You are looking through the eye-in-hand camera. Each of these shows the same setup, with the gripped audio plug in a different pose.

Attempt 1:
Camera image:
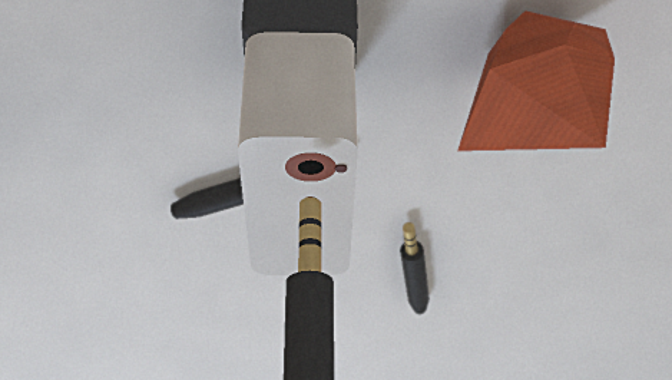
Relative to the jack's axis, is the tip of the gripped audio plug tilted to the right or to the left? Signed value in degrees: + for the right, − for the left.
0.0
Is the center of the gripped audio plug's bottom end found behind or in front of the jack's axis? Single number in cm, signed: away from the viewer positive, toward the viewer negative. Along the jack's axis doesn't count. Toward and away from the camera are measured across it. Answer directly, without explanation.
0.0

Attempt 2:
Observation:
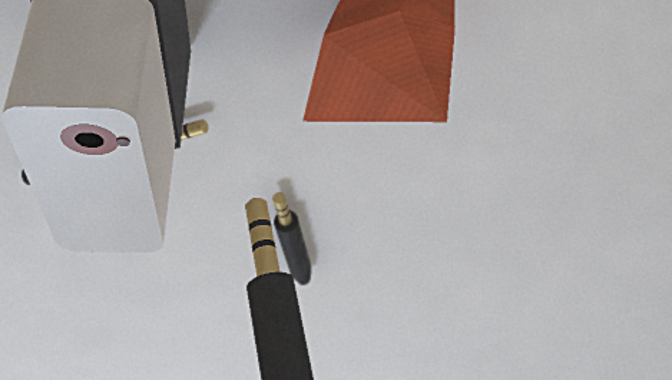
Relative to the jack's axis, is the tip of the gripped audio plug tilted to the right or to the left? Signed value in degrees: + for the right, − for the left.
-11.0
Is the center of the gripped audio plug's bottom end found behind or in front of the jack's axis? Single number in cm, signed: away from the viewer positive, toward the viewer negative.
+0.6

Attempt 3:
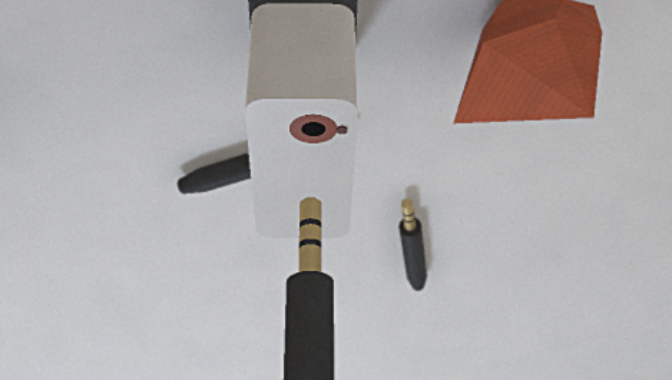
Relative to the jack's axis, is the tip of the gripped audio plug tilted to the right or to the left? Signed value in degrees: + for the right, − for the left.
0.0
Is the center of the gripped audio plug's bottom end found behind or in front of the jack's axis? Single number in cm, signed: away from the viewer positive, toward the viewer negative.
-0.3

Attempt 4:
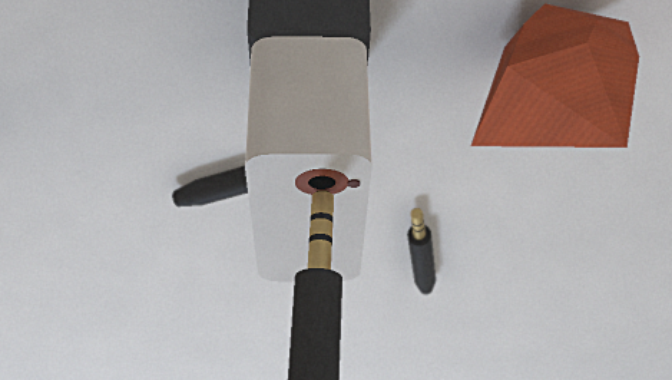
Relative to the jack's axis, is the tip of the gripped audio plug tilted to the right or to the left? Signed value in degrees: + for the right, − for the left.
+3.0
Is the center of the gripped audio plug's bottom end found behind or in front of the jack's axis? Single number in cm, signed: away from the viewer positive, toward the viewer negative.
+0.2

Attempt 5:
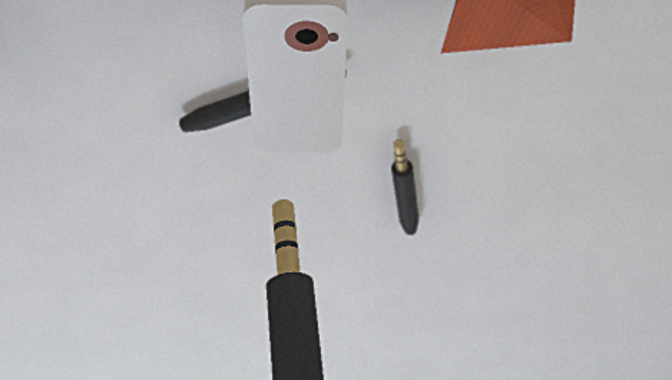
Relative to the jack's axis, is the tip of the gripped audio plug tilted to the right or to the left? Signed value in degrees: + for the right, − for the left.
-5.9
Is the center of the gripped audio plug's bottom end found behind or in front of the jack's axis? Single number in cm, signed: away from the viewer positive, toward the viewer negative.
-0.1

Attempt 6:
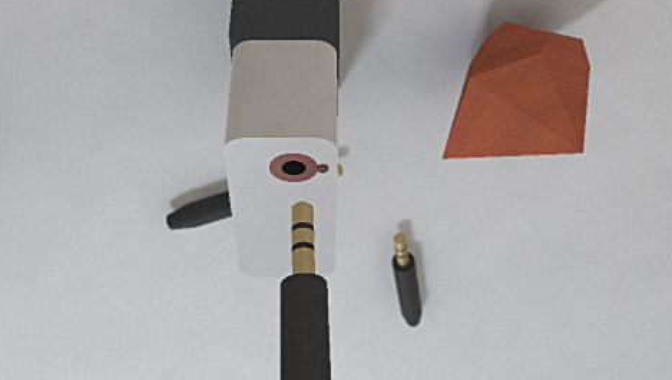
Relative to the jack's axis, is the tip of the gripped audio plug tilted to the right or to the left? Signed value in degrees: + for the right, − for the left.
-1.9
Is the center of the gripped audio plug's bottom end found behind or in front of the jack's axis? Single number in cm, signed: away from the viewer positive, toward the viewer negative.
-0.4

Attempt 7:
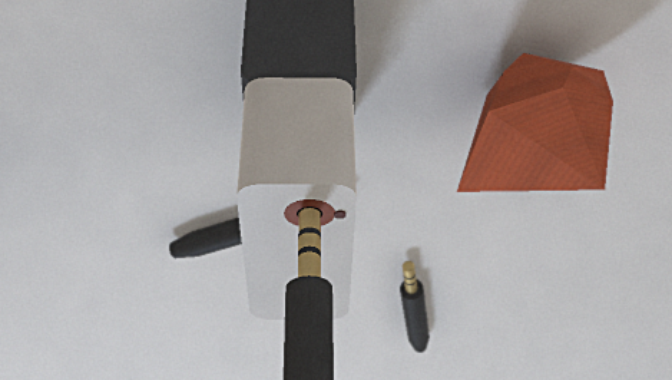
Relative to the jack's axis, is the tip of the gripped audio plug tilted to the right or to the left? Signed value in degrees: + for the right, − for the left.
-0.1
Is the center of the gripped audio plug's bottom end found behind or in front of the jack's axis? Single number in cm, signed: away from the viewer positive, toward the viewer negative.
-0.1

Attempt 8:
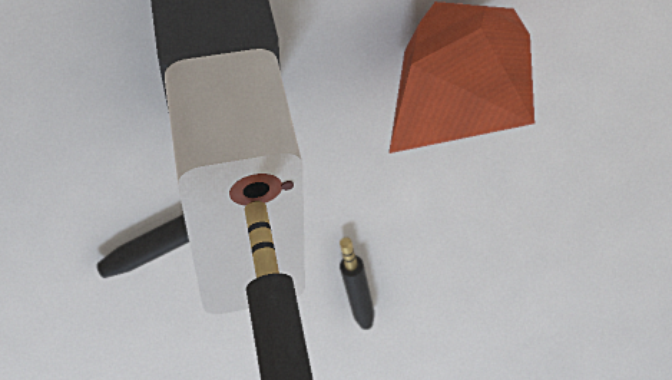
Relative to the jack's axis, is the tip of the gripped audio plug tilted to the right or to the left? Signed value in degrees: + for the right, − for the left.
+0.4
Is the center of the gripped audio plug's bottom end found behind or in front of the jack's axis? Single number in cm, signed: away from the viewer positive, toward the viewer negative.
+0.3
